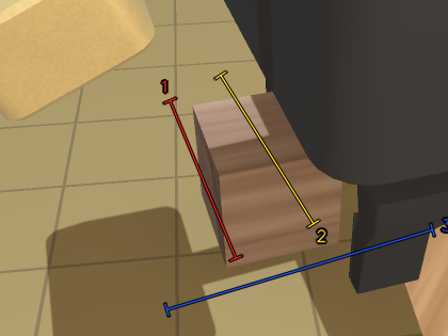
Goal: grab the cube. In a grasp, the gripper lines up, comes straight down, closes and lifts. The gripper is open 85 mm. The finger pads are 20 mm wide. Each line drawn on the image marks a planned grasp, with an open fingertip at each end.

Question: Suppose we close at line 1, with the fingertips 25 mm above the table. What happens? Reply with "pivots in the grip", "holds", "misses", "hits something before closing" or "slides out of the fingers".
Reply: holds
